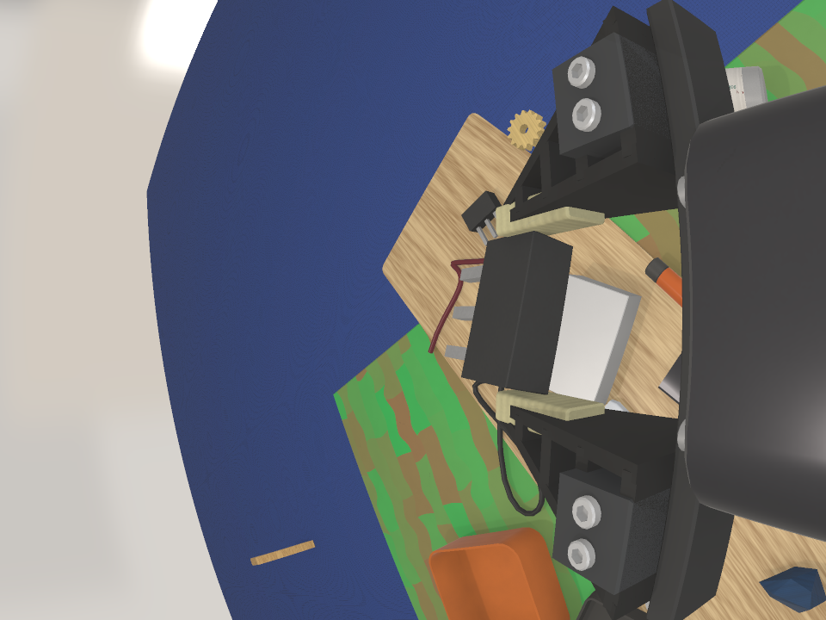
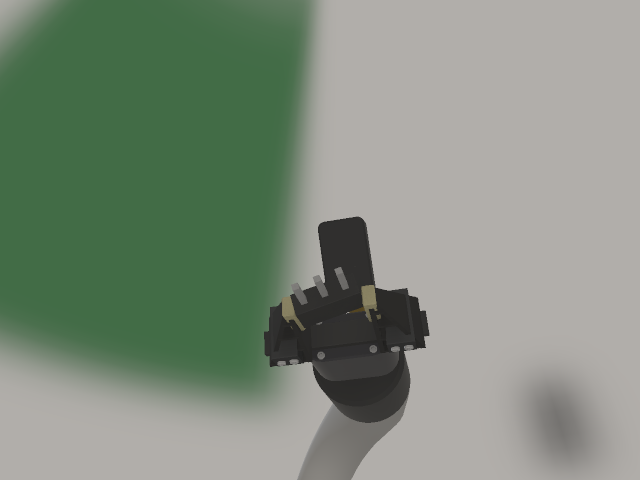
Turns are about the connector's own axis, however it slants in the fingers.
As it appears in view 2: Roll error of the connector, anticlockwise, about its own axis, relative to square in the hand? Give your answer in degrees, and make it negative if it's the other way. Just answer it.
13

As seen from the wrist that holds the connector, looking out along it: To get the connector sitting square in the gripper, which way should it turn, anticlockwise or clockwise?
Anticlockwise

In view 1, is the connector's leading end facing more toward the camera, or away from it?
Away
